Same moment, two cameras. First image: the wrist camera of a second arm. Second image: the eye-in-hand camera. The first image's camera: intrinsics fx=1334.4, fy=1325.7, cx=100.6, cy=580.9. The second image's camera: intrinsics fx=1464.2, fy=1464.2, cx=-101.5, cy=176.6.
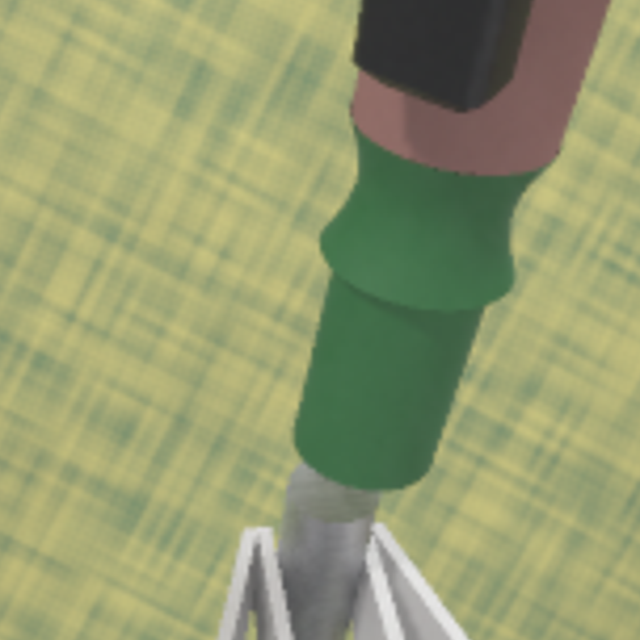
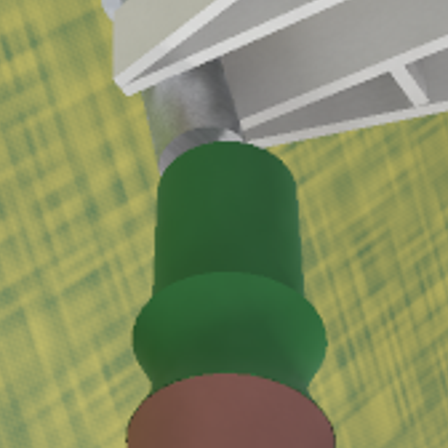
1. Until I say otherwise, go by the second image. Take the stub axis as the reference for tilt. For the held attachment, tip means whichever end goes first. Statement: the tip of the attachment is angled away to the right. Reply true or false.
true

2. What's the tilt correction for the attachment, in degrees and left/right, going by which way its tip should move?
9° left

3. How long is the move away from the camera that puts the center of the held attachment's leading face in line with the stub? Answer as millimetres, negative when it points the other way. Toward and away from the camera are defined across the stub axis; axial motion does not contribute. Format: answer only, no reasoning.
+2
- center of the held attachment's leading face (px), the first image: [361, 447]
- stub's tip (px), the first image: [334, 488]
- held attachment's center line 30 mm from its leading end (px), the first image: [434, 196]
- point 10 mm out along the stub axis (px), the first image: [346, 427]
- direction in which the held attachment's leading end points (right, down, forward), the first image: [-0.09, 0.72, 0.69]
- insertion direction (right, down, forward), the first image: [0.00, 0.62, 0.79]
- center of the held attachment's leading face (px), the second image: [226, 194]
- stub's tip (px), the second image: [204, 162]
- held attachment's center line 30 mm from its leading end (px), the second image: [228, 389]
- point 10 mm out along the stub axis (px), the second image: [218, 217]
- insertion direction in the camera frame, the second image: [0.00, -0.62, 0.78]
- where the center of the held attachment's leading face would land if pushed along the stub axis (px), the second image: [212, 145]
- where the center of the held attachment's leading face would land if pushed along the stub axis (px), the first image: [350, 502]

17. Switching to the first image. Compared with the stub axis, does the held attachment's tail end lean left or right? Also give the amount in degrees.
right, 3 deg

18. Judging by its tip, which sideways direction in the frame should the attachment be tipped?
Right

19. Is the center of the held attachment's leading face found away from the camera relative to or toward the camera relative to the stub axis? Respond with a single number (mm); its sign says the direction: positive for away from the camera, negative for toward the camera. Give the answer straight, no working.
-2

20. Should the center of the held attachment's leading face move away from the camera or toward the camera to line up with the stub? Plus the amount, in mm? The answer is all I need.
away, 2 mm
